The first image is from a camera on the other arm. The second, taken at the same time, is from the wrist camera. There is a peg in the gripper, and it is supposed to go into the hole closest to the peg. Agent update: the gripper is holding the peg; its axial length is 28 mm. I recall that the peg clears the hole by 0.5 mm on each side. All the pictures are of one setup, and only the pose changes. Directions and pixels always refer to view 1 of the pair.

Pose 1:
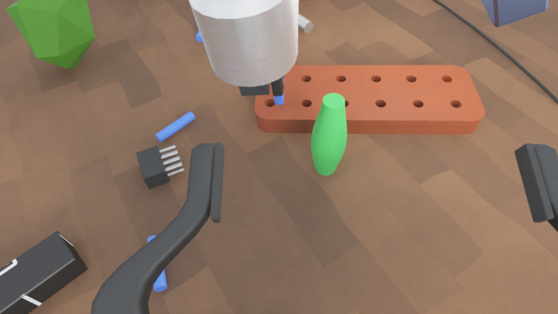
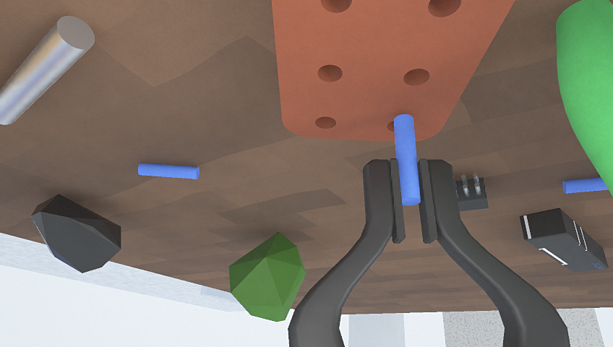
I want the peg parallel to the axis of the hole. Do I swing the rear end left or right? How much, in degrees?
Left, 0.1 deg

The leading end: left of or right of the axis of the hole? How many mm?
Right, 6.0 mm

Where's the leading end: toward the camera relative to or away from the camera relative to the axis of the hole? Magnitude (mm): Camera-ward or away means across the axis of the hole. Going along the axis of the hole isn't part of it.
Toward, 0.9 mm
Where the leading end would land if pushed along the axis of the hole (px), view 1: (279, 103)
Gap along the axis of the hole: 1.6 mm

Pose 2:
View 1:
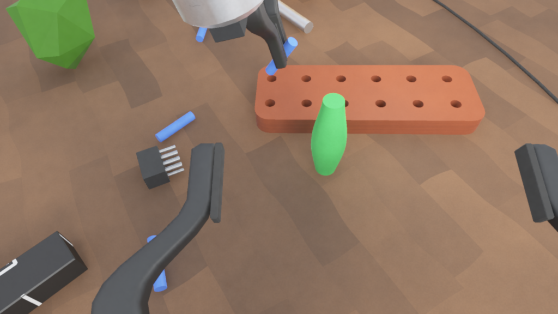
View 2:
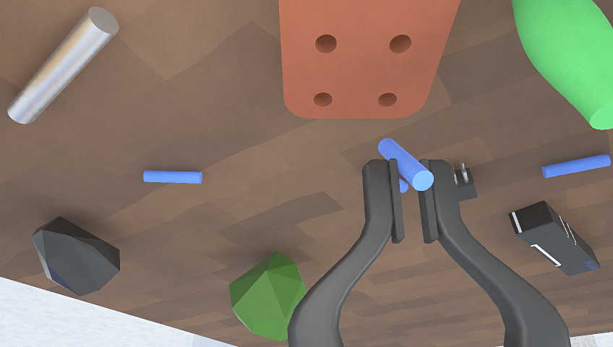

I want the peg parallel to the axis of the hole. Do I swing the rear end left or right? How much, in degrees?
Left, 28.7 deg

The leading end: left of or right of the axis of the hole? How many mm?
Right, 1.2 mm

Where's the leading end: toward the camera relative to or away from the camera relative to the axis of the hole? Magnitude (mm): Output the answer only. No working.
Away, 3.4 mm
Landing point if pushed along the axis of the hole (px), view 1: (271, 99)
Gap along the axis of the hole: 23.7 mm
